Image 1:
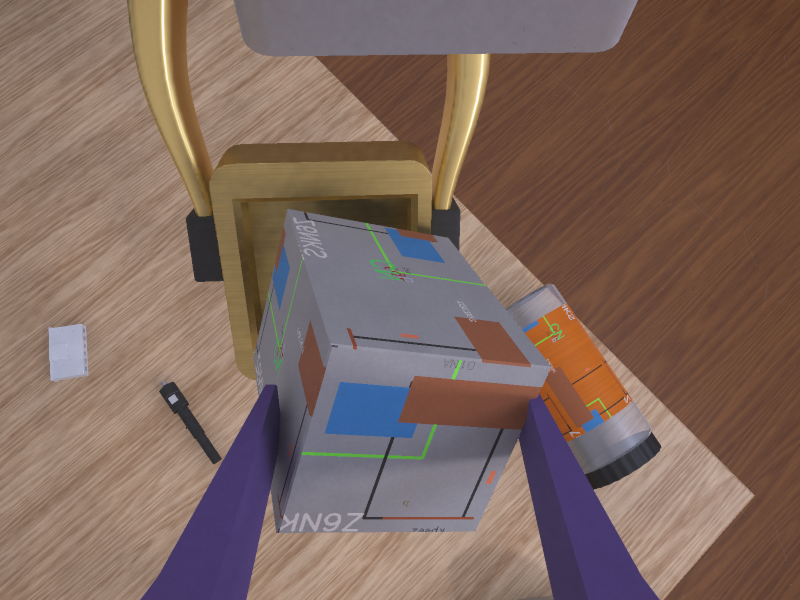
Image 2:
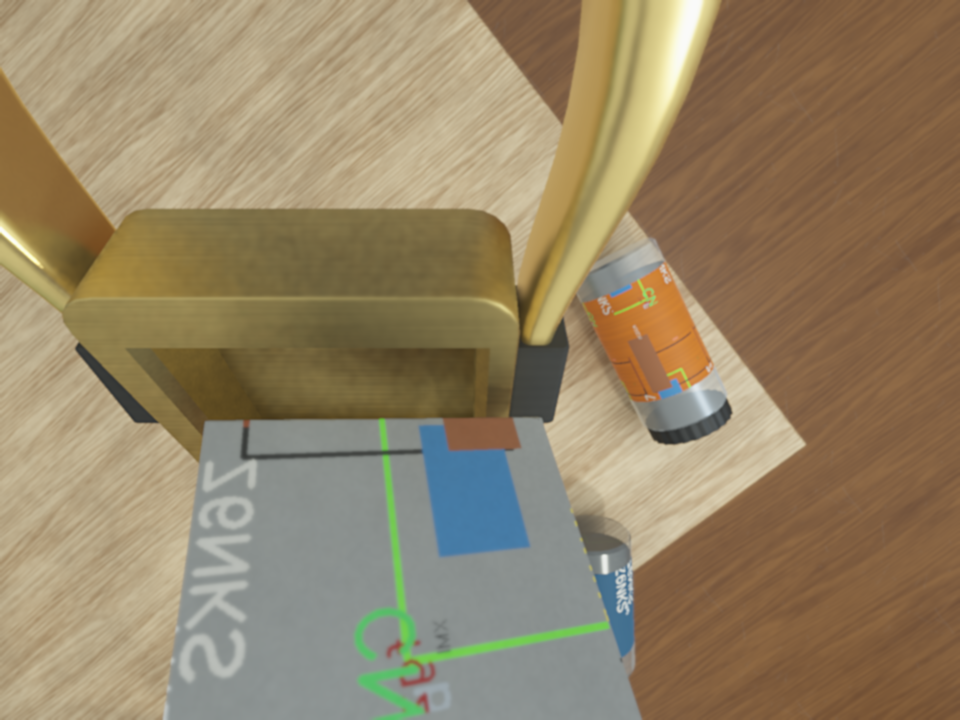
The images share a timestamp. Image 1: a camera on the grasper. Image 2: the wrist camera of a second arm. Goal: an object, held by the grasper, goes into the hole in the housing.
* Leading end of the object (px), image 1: x=349, y=297
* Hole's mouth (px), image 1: x=330, y=278
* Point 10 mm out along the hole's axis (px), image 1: x=330, y=293
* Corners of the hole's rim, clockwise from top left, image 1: x=239, y=204, x=411, y=200, x=410, y=341, x=258, y=347
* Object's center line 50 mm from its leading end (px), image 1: x=389, y=394
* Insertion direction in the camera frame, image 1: [-0.07, -0.50, 0.87]
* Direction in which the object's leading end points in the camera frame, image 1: [-0.26, -0.48, 0.84]
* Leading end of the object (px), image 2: x=368, y=488
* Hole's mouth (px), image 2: x=343, y=436
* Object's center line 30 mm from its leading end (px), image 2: x=383, y=672
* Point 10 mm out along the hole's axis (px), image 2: x=335, y=483
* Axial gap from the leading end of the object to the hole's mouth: 10 mm
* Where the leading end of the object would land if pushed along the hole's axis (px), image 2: x=374, y=439
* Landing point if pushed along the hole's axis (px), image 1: x=349, y=281
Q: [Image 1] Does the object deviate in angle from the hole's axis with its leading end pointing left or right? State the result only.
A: Left
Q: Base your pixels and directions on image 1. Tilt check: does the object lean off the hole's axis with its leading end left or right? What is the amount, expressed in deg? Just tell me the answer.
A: Left, 11°
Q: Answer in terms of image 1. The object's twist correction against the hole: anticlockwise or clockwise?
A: The twist correction is anticlockwise.
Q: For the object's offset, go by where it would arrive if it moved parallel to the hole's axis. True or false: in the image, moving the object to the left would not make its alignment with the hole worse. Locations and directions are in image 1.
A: True
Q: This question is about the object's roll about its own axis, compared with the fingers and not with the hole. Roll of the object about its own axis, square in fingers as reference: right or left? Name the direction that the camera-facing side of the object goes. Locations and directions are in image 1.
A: Right
